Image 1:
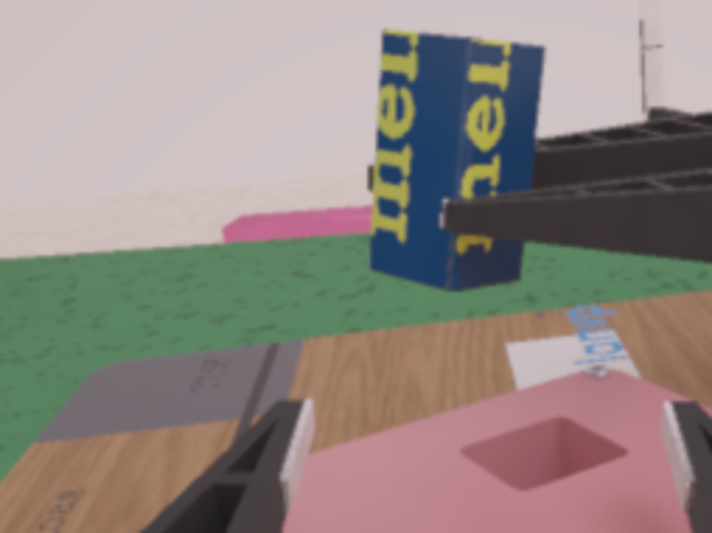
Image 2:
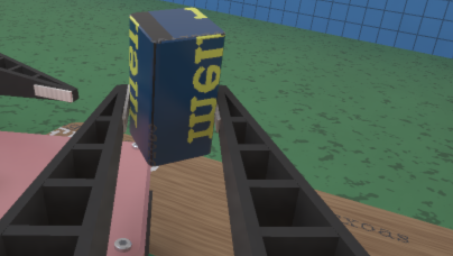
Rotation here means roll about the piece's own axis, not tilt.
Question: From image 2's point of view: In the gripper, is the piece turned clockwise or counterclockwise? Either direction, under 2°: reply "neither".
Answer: counterclockwise
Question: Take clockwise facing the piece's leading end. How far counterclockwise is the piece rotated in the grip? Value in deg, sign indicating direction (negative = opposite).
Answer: -23
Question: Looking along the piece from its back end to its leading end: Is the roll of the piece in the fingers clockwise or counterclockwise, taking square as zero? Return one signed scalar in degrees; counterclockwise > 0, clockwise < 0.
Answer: 23
